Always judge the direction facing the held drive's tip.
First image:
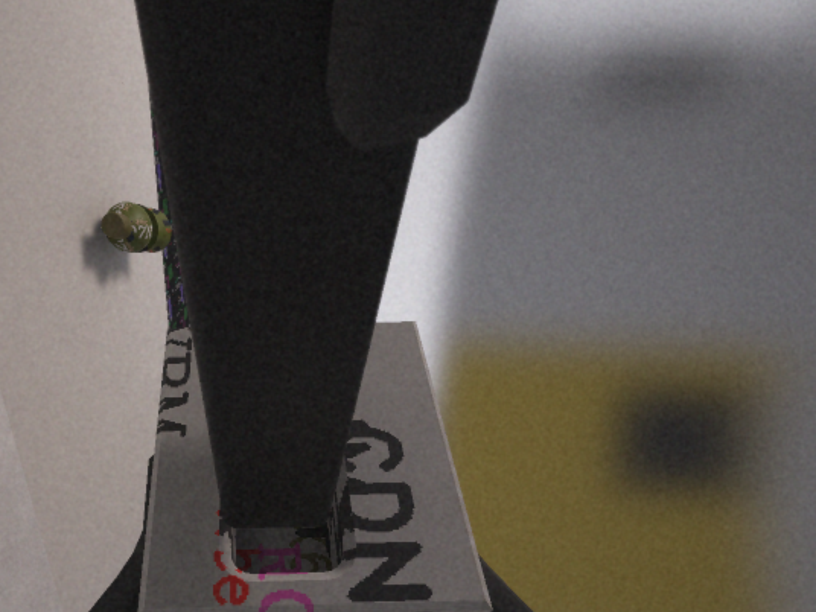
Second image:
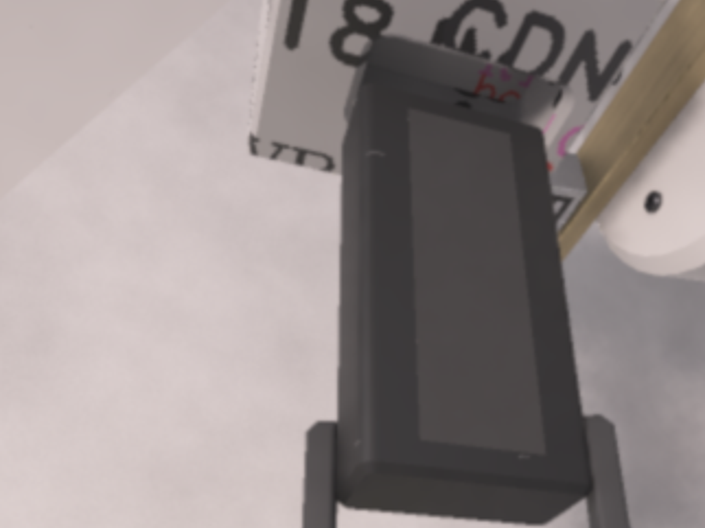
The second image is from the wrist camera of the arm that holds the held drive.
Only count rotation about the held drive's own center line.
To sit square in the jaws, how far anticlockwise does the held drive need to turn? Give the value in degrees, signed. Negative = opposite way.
-18.8
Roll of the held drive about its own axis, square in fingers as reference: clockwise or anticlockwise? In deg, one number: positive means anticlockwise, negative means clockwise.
18.8
